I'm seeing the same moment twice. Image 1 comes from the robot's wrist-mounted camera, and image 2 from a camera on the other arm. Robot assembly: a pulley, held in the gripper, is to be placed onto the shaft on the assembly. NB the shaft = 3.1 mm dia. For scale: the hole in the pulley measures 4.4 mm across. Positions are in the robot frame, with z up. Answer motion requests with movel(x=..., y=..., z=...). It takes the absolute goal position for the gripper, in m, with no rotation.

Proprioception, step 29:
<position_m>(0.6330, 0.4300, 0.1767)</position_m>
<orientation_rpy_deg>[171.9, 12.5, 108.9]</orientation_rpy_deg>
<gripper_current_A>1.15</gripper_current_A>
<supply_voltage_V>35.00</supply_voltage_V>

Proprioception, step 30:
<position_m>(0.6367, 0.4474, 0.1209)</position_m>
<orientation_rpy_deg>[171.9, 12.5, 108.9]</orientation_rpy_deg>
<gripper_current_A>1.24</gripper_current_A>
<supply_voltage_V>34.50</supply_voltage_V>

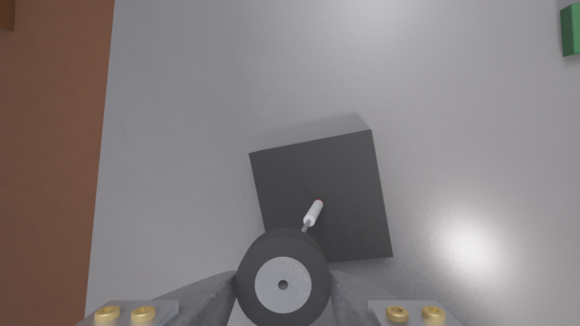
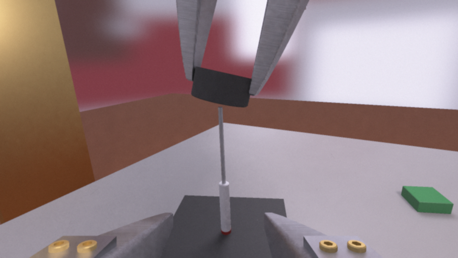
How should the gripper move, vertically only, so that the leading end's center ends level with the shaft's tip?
movel(x=0.6367, y=0.4474, z=0.1158)
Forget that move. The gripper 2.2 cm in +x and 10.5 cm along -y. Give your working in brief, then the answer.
Now at (0.6367, 0.4474, 0.1209)
Move by (0.0220, -0.1050, 0.0000)
x: 0.6367 + 0.0220 = 0.6587
y: 0.4474 - 0.1050 = 0.3424
z: 0.1209 + 0.0000 = 0.1209
Answer: movel(x=0.6587, y=0.3424, z=0.1209)
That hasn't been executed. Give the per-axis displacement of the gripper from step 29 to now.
(0.0037, 0.0174, -0.0558)
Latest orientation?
[171.9, 12.5, 108.9]
